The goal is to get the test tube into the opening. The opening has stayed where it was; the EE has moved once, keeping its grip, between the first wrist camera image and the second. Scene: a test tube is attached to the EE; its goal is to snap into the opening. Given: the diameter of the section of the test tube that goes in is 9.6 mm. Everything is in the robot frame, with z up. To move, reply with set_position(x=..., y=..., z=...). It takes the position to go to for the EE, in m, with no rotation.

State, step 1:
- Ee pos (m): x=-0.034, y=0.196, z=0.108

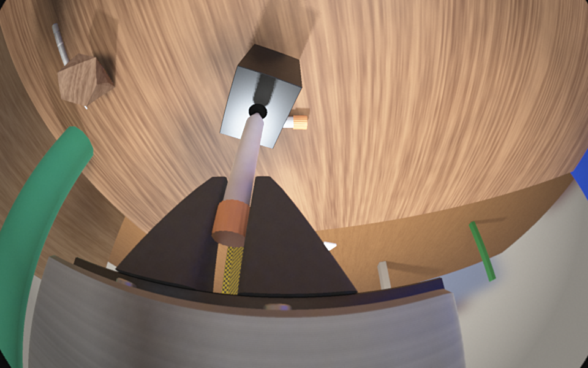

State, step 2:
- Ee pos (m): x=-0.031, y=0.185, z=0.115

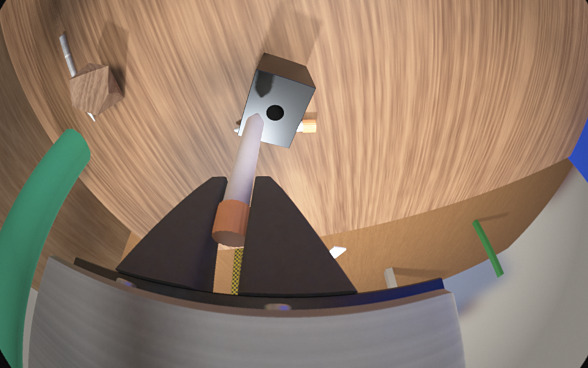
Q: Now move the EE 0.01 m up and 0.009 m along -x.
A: set_position(x=-0.040, y=0.185, z=0.125)
